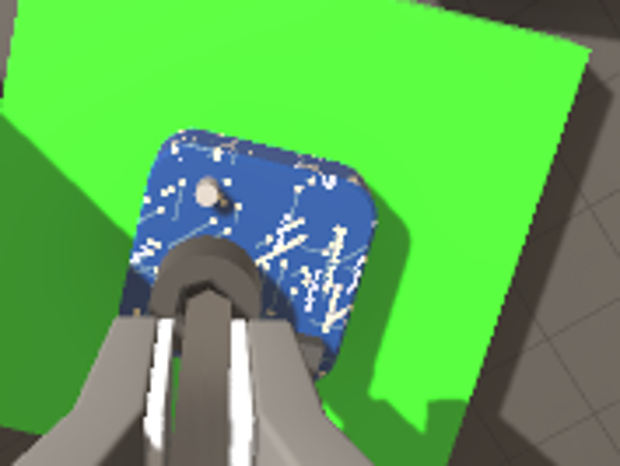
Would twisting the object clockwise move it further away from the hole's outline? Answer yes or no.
No

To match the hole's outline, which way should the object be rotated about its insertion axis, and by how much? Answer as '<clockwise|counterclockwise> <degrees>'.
clockwise 11

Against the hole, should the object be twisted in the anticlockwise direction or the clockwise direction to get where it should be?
clockwise

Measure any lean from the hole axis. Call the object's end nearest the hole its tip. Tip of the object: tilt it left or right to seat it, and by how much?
Right by 2°

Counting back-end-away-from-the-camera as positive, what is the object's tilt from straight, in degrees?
2 degrees
